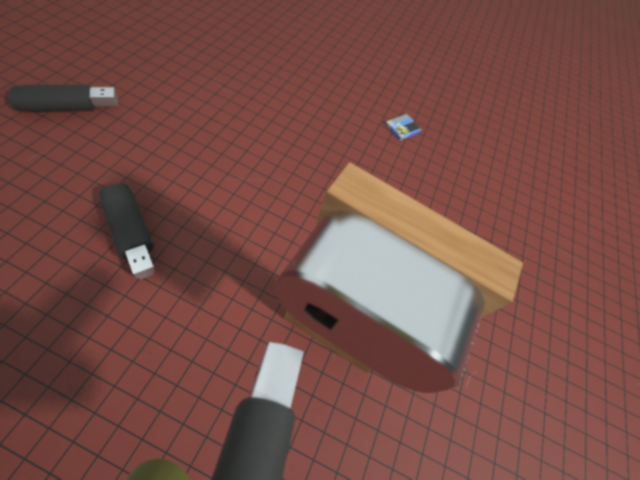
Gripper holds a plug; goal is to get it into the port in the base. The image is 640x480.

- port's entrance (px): (320, 315)
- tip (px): (282, 351)
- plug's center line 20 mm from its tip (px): (252, 457)
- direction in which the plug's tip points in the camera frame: [0.19, -0.72, 0.67]
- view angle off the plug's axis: 67°
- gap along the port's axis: 10.4 mm
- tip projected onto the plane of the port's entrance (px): (307, 312)
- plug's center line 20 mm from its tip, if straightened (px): (222, 445)
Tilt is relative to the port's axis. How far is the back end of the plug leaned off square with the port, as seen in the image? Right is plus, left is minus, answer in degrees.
16°
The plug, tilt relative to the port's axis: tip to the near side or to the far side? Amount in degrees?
far side, 12°
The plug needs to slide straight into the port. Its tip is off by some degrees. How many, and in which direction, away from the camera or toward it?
12 degrees, away from the camera.
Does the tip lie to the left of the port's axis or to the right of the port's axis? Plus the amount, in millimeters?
left, 2.9 mm
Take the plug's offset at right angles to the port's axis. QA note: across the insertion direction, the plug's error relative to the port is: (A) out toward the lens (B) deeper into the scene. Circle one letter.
B
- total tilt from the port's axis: 20°
